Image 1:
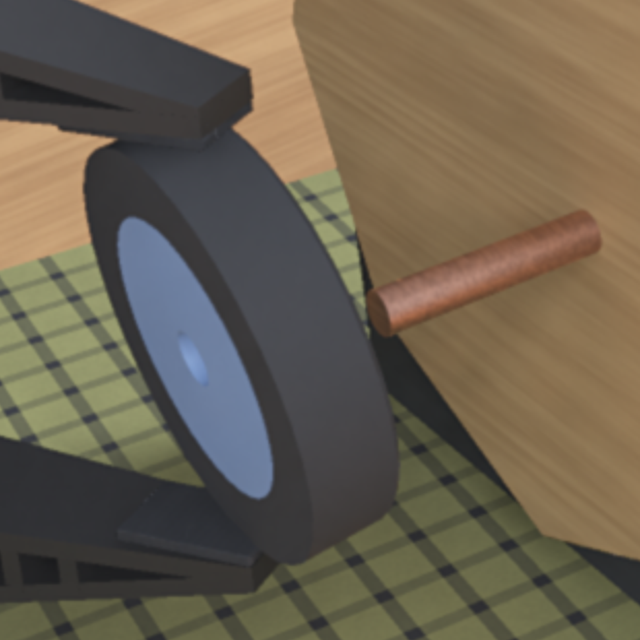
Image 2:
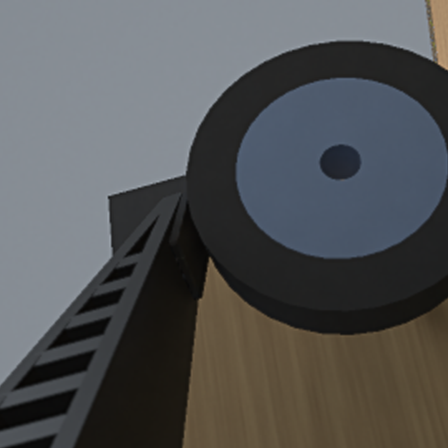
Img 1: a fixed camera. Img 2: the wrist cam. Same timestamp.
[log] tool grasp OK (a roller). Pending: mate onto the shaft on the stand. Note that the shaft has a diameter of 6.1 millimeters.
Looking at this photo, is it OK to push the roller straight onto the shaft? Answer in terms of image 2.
No. Tilt the roller's tail end 6° left, pivoting on its leading end. Shift the roller 0.0044 m right. Then guide it straight on.

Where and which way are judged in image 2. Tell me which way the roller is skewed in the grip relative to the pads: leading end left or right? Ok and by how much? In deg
Left, 8°
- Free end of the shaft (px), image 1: (378, 313)
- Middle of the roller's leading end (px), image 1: (281, 315)
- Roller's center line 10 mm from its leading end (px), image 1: (206, 352)
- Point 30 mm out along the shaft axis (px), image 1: (150, 403)
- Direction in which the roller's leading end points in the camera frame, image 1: [0.79, -0.39, 0.48]
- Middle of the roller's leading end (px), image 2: (344, 195)
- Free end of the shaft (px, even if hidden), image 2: (374, 216)
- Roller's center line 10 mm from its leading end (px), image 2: (341, 167)
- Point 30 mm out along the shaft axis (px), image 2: (353, 135)
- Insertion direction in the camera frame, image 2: [0.22, 0.48, 0.85]
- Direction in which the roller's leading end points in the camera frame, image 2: [0.12, 0.51, 0.85]
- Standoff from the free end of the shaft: 0.0123 m
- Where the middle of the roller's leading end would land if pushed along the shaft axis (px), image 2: (353, 224)
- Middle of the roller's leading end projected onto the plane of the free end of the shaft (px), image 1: (372, 280)

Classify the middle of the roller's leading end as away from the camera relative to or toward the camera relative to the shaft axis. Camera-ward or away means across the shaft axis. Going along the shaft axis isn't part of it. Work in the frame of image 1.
Toward

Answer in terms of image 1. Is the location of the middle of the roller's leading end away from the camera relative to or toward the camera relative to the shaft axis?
Toward
